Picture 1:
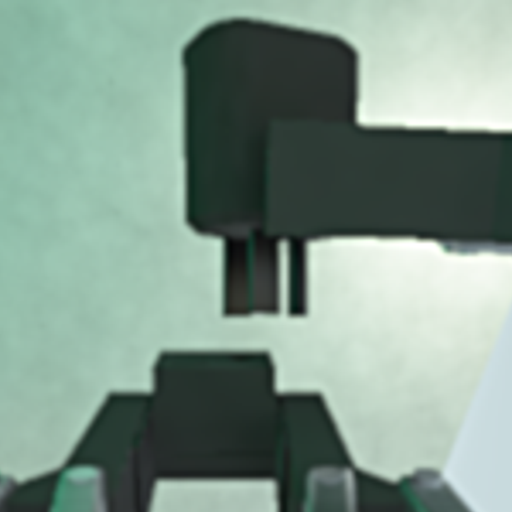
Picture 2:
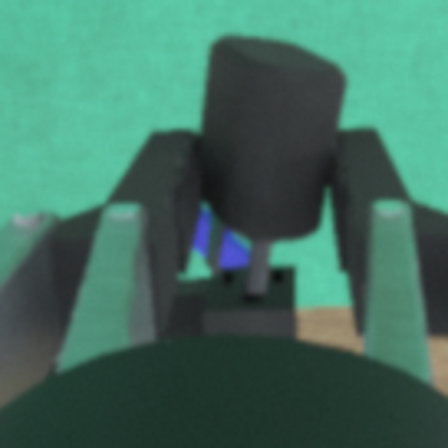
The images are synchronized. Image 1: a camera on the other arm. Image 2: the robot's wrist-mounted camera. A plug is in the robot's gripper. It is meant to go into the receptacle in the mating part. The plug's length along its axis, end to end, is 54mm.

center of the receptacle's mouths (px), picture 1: (214, 357)
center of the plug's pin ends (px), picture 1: (272, 316)
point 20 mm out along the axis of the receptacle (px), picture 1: (213, 260)
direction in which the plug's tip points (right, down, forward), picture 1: [0.01, 0.99, 0.11]
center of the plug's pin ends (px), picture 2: (244, 278)
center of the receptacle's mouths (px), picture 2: (252, 286)
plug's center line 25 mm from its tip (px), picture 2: (259, 178)
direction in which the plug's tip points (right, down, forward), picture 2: [-0.16, 0.93, 0.34]
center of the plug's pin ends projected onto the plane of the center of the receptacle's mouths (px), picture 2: (245, 310)
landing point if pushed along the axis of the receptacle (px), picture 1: (272, 357)

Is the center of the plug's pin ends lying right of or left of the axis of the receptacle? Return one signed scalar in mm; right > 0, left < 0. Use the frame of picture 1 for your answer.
12.3

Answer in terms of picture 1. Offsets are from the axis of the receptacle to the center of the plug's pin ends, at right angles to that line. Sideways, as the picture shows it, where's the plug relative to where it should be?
Too far right

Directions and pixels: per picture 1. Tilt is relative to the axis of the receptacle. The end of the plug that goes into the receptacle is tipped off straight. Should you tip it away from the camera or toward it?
away

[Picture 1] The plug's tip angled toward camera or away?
toward

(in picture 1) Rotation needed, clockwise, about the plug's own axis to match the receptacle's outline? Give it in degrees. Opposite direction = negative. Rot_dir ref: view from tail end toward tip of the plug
25.0

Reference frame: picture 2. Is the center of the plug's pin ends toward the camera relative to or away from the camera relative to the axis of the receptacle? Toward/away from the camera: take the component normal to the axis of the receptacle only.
toward
